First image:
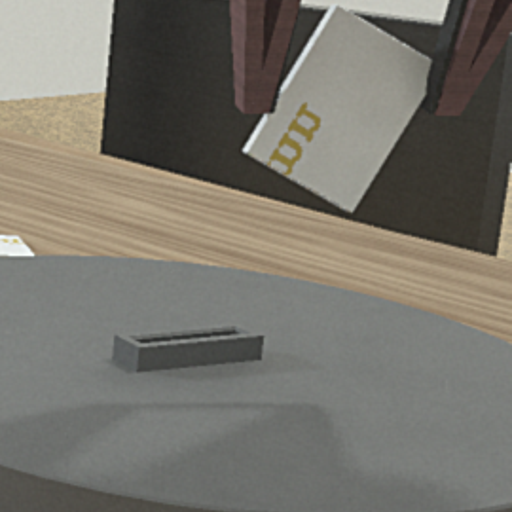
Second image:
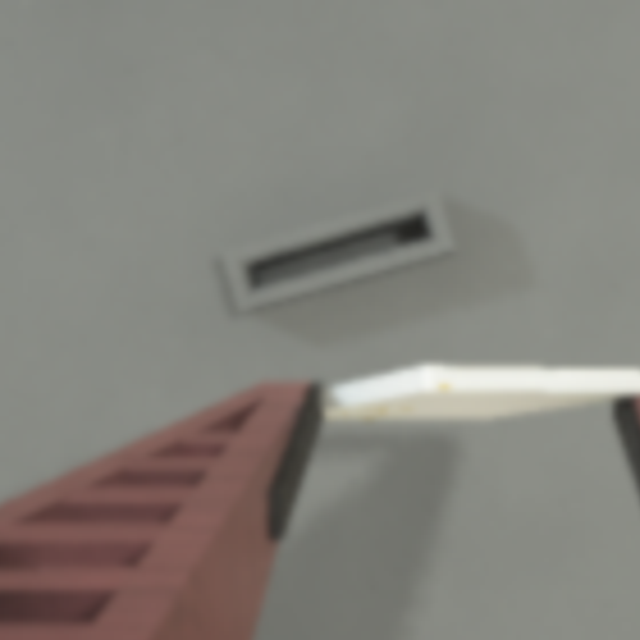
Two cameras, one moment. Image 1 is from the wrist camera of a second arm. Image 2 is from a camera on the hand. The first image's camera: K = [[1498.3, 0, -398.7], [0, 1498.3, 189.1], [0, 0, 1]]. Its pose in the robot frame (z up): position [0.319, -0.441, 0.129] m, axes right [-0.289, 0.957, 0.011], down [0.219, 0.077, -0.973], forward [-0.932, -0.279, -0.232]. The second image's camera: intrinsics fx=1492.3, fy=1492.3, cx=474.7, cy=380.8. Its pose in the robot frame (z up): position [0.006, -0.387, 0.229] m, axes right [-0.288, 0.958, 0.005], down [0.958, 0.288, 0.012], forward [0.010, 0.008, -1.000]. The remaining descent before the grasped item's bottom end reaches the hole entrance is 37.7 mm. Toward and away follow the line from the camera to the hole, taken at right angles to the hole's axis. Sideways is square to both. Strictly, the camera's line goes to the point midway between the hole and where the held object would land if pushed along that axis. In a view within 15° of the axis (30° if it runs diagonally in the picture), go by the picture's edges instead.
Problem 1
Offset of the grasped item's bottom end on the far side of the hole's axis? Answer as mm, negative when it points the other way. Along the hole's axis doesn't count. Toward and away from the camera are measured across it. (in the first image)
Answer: -14.7
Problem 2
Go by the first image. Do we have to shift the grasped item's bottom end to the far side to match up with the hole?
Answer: yes
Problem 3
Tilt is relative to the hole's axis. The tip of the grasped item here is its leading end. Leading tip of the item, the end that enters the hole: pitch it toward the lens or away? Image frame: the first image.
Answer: Away
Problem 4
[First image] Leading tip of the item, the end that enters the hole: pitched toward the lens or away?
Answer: Toward the lens
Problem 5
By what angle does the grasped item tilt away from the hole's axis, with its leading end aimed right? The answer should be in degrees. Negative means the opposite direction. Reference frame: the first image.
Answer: -23
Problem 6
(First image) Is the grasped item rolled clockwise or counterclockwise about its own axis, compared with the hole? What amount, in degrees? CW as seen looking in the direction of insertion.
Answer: clockwise, 16°
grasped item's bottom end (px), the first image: (297, 182)
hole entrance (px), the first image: (189, 334)
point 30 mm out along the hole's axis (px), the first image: (204, 196)
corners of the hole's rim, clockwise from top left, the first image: (132, 337), (234, 327), (245, 332), (142, 342)
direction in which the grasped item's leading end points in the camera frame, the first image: [-0.49, 0.87, 0.10]
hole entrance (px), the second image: (338, 250)
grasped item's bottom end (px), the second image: (391, 408)
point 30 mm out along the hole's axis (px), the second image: (315, 231)
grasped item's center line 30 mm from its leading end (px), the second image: (532, 382)
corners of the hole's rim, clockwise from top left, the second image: (244, 264), (424, 212), (432, 237), (251, 289)
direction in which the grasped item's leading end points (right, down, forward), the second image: [-0.48, 0.10, 0.87]
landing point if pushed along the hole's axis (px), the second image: (405, 399)
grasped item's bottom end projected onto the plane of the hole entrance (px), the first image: (274, 368)
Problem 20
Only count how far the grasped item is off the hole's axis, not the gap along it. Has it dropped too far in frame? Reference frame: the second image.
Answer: Yes
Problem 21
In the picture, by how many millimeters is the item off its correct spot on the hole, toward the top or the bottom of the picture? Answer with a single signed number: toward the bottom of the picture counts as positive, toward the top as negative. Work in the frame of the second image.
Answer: +20.1 mm
